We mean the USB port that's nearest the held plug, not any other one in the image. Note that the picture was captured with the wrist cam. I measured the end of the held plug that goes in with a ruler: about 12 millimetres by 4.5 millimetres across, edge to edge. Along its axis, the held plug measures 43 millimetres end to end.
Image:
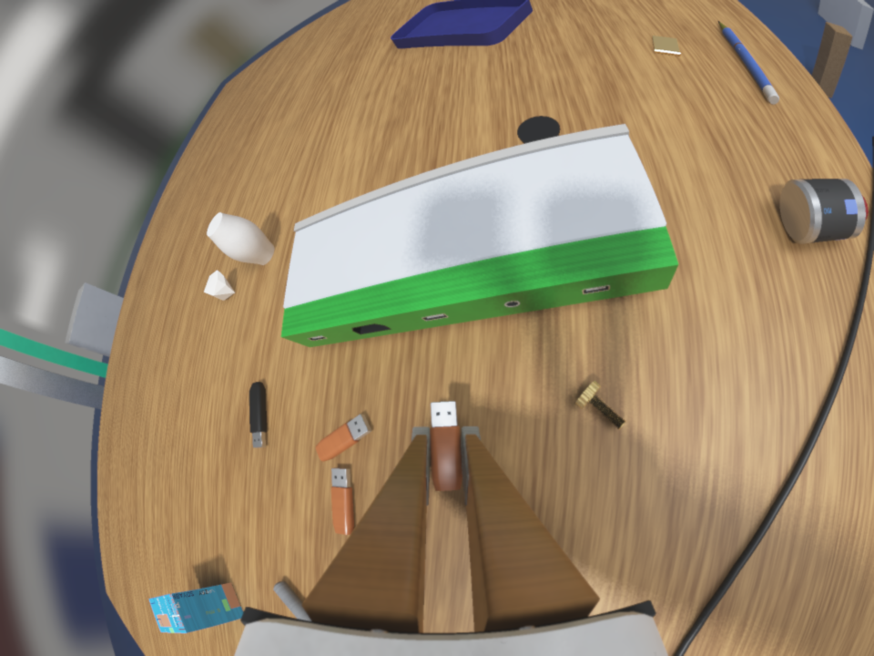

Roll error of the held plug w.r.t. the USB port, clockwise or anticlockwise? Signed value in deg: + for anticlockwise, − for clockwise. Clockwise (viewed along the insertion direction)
-24
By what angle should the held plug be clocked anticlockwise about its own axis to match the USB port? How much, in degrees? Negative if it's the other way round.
24
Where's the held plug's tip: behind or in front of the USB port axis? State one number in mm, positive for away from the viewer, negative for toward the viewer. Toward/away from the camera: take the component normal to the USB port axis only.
-1.6
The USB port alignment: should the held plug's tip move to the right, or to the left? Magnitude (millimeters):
left, 3.2 mm
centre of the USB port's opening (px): [434, 317]
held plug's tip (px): [443, 402]
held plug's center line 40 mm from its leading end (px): [447, 484]
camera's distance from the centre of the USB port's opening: 18.3 cm
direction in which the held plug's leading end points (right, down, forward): [-0.05, -0.94, 0.33]
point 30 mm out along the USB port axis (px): [435, 373]
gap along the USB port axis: 44.5 mm
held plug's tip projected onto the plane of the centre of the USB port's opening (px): [440, 316]
